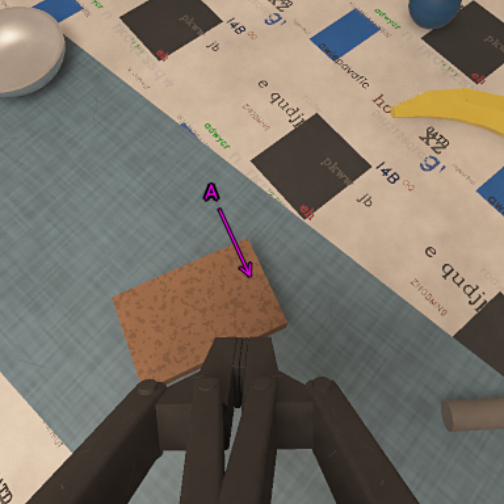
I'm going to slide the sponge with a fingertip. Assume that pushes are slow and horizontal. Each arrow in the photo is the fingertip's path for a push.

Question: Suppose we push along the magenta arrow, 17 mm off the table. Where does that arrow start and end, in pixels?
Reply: From (219, 209) to (249, 275)

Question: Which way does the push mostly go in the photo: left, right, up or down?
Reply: down

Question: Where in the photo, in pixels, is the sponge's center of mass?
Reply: (201, 312)

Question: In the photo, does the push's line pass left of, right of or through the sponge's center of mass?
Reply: Right of it

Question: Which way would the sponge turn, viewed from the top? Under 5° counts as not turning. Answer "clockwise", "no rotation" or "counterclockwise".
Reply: clockwise
